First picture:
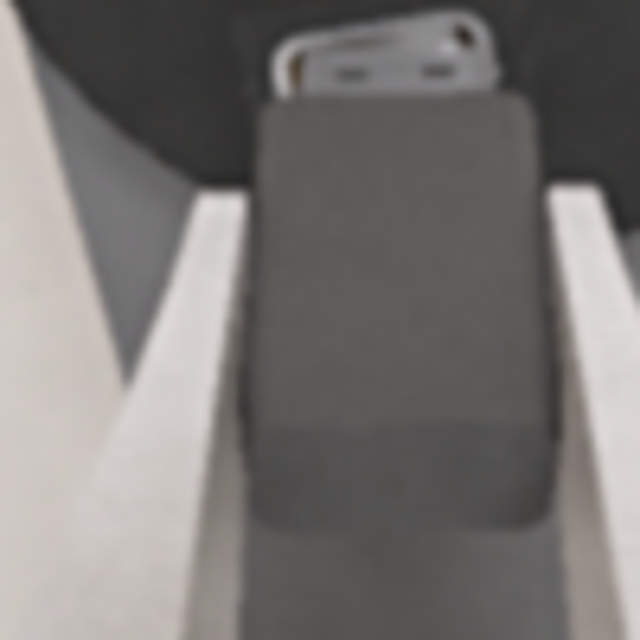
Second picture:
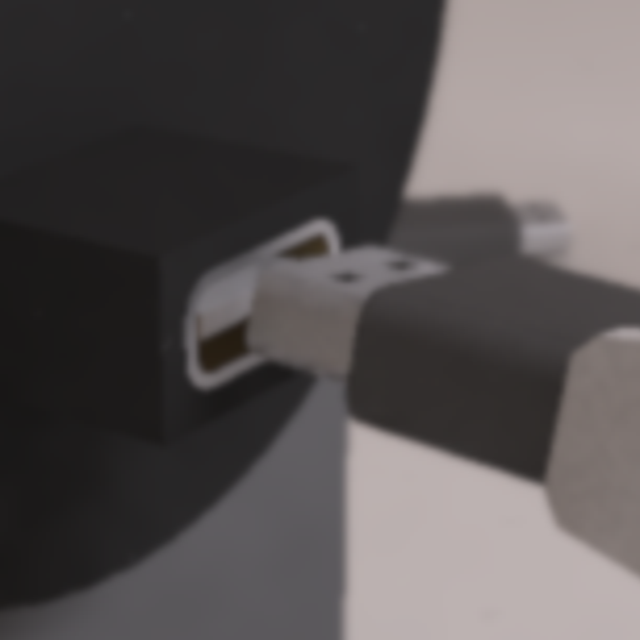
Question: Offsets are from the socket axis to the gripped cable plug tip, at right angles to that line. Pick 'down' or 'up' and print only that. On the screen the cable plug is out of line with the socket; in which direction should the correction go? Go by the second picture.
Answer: down

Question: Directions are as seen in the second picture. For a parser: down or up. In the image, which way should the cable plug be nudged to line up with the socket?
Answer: down

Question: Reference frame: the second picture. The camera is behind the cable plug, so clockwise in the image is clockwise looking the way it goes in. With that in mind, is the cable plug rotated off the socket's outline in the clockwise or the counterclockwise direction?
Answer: It's rotated off in the clockwise direction.

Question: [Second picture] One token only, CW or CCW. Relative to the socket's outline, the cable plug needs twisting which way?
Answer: CCW

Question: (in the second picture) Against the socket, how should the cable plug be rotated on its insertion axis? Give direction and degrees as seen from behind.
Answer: Anticlockwise 10°

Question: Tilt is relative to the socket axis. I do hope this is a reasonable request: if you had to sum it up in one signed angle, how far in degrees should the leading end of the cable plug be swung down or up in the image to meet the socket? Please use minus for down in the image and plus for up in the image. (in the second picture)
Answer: -3°

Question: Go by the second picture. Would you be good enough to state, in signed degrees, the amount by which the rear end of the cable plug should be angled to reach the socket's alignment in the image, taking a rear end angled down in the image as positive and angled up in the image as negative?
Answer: -3°
